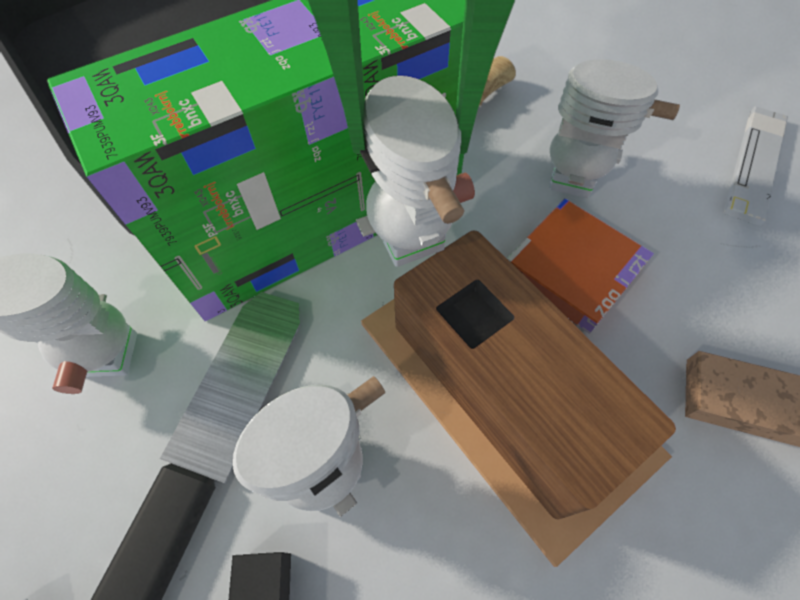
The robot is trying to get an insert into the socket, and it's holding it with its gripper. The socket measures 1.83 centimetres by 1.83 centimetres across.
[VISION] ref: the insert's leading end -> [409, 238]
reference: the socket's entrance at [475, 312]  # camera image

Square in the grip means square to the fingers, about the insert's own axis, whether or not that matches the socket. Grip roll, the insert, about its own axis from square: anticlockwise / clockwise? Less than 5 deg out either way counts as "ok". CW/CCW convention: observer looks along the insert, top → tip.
Anticlockwise
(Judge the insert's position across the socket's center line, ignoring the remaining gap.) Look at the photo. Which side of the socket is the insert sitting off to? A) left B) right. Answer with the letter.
A
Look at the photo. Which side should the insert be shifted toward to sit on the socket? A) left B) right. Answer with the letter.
B
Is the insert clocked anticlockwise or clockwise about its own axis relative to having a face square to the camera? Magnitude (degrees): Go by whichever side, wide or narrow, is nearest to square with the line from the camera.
Anticlockwise, 24 deg
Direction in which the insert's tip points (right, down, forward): [0.01, 0.45, 0.90]
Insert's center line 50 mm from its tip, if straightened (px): [411, 123]
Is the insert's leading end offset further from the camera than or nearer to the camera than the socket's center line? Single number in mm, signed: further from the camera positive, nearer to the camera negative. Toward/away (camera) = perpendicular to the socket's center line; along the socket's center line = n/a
24.7
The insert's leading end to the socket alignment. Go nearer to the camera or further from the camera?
Nearer
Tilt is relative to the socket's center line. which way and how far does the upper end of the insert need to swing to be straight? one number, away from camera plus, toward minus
+2°
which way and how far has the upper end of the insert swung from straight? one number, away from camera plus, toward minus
-2°
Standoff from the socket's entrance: 1.0 mm
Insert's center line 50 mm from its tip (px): [411, 127]
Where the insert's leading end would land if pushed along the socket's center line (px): [409, 240]
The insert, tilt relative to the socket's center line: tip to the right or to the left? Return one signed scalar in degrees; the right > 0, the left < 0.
0
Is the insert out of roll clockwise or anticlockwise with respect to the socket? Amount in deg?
Clockwise, 14 deg
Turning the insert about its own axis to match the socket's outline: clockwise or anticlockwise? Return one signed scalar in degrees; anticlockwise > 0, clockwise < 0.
14
